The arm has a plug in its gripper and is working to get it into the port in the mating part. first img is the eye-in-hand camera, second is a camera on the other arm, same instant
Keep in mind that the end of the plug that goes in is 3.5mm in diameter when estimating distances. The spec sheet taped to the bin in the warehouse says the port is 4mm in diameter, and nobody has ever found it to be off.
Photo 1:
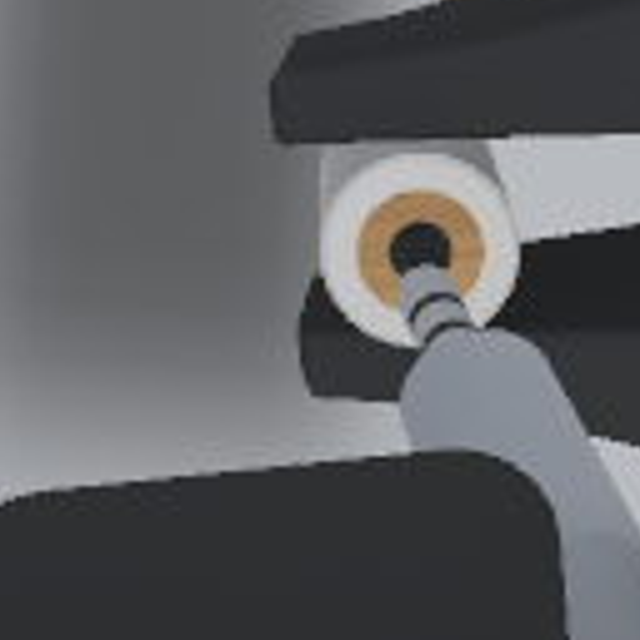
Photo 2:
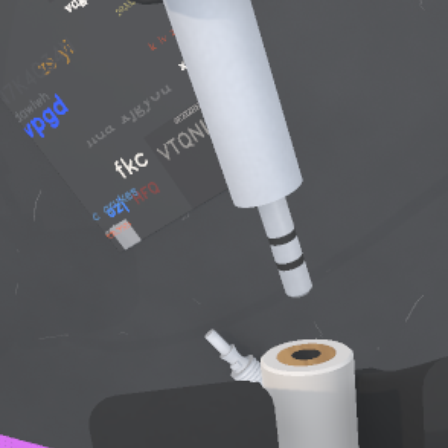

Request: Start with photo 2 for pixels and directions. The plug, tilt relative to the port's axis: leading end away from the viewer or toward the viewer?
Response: Away
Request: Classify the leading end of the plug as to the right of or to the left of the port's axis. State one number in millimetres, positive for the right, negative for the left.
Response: -0.1
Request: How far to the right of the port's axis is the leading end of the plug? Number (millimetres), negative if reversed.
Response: -0.1
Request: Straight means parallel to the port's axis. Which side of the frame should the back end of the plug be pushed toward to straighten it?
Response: Right
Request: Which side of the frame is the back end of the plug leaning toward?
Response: Left
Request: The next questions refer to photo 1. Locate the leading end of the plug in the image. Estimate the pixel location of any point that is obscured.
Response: (422, 288)
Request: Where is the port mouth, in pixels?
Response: (420, 252)
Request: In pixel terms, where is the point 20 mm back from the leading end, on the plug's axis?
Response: (504, 454)
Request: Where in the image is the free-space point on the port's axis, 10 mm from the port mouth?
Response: (427, 292)
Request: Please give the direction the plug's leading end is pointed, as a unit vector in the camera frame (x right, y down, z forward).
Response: [-0.22, -0.52, 0.82]
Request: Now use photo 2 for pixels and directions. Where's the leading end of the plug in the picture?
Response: (300, 292)
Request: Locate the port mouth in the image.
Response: (306, 354)
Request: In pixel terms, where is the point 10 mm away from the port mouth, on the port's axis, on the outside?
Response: (300, 281)
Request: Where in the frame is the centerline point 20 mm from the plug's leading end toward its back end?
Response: (252, 141)
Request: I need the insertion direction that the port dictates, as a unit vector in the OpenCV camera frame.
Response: [0.11, 0.90, 0.41]
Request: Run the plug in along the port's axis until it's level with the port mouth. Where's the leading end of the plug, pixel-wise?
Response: (305, 354)
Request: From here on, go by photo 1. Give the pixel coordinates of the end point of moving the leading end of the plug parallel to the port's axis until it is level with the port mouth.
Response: (417, 254)
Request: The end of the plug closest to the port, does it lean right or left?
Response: It leans left.
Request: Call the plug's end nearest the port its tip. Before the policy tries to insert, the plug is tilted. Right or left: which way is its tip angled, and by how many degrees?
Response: Left, 10 degrees
